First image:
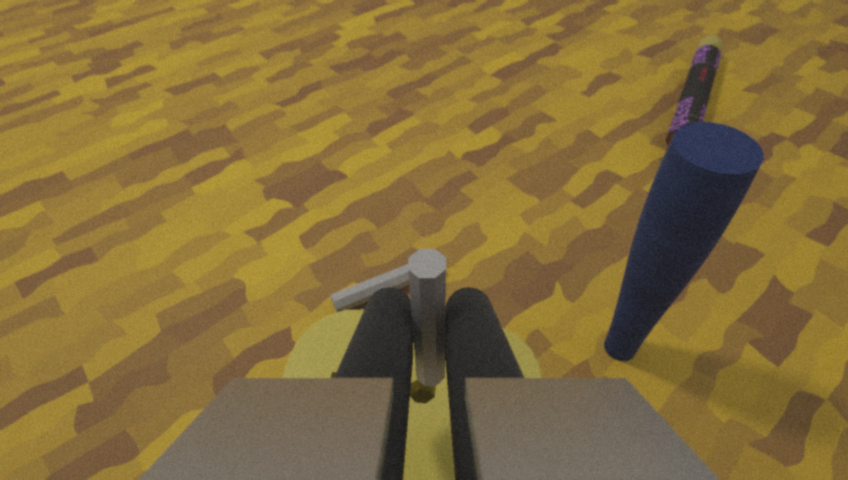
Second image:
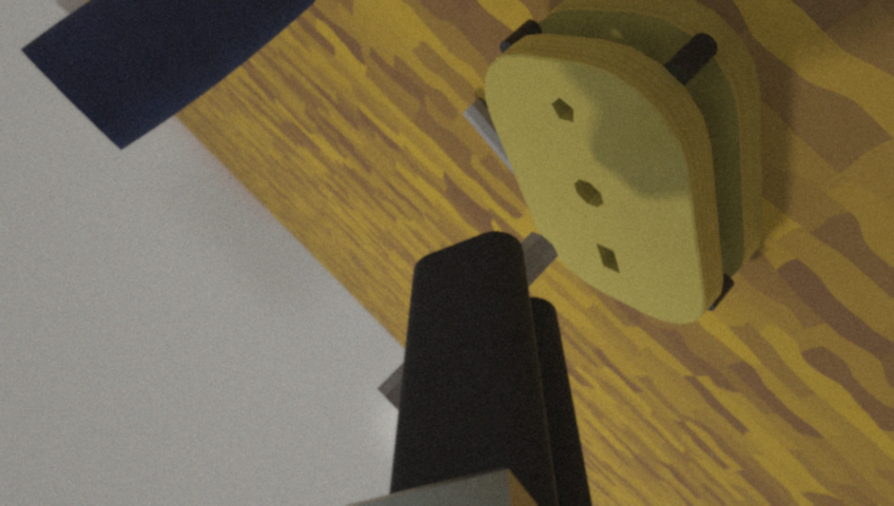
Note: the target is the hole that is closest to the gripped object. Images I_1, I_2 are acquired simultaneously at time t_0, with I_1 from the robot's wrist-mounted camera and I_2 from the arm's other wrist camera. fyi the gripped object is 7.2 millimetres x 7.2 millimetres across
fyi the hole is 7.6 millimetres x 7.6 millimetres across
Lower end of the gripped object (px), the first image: (430, 372)
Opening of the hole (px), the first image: (422, 390)
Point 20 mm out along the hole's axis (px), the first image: (420, 355)
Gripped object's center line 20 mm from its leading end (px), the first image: (429, 330)
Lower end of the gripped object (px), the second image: (543, 245)
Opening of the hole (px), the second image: (588, 193)
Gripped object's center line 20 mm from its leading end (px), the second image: (477, 313)
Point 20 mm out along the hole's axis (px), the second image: (530, 253)
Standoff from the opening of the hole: 1.86 cm
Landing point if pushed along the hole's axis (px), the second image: (599, 187)
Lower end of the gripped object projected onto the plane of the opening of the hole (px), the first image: (431, 404)
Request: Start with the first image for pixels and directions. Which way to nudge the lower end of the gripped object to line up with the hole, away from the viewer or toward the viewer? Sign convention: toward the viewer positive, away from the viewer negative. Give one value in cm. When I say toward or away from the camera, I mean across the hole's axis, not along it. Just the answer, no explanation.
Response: -0.44
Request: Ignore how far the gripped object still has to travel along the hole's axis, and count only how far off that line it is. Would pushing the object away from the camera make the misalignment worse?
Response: No
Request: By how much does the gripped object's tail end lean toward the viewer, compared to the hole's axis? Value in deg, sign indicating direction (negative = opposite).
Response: 0
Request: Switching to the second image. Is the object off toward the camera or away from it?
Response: toward
